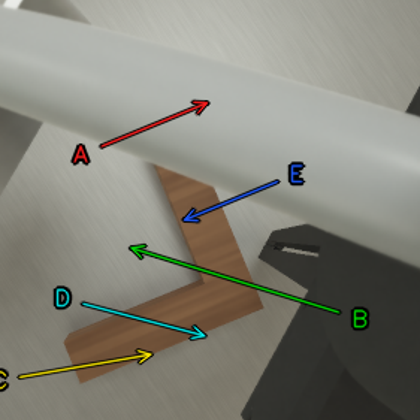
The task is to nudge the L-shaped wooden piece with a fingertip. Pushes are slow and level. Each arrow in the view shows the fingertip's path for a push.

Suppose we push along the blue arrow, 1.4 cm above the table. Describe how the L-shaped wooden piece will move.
It slides, and turns counterclockwise by about 10° (seen from above).
